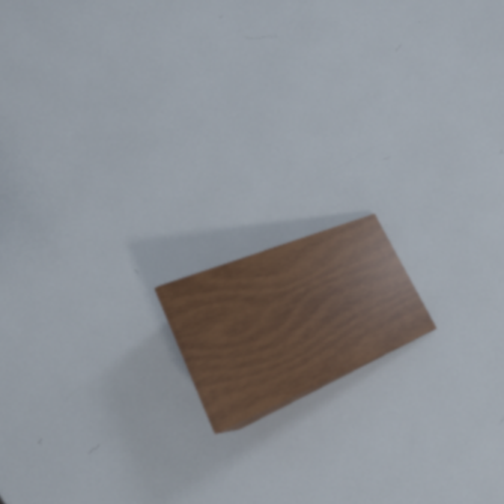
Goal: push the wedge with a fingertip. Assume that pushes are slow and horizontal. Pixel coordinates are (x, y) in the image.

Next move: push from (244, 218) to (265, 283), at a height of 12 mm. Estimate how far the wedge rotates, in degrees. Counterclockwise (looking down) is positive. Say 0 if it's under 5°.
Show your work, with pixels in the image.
In the image, it goes mostly down.
The center of mass is at (279, 326).
The push's line passes through the center of mass.
Pushing down, through the center of mass, slides it with almost no turn.
Answer: 0
